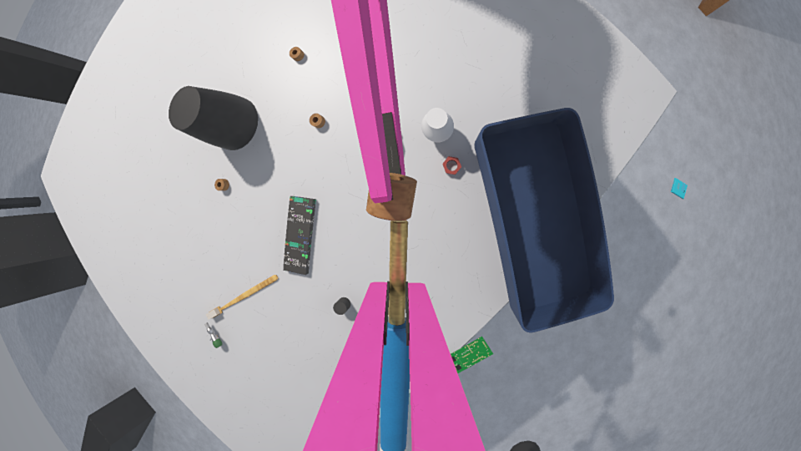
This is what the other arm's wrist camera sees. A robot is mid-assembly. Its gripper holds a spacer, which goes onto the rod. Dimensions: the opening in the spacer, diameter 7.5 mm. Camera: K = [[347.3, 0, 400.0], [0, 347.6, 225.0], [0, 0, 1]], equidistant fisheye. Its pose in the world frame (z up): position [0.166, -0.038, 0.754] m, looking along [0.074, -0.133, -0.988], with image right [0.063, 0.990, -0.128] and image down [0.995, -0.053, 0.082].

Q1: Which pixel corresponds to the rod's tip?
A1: (399, 220)
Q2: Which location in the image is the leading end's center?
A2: (388, 213)
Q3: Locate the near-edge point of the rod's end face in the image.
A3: (399, 222)
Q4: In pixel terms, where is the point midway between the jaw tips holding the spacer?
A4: (391, 198)
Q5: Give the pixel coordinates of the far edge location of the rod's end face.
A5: (399, 219)
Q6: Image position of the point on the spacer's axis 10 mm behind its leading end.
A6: (392, 187)
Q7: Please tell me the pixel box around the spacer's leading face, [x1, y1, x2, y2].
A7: [365, 206, 411, 221]
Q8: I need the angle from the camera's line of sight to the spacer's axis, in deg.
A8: 73°
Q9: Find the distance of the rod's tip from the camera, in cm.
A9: 13.1 cm
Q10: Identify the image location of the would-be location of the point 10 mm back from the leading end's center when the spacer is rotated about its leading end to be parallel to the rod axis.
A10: (389, 186)
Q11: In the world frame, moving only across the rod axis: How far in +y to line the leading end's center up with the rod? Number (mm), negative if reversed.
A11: 3.7
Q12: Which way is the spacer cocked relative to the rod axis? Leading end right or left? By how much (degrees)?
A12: left, 7°
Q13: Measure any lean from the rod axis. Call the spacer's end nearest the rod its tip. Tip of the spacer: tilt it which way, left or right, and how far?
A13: 7° to the right
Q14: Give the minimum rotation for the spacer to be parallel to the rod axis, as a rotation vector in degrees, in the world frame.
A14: [0, -6, 8]
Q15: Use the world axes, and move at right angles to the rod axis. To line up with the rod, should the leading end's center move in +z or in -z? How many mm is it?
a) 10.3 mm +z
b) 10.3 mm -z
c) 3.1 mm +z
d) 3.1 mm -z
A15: d
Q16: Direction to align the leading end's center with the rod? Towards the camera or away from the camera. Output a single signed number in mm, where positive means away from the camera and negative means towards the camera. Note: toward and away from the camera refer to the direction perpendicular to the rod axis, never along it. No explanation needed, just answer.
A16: 2.6
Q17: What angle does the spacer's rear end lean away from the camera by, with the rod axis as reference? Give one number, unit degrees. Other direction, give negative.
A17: -7
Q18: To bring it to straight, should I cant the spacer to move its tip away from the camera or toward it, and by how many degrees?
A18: Tip toward the camera, 7°
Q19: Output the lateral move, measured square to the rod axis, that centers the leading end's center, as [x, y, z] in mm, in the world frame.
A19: [0.0, 3.7, -3.1]
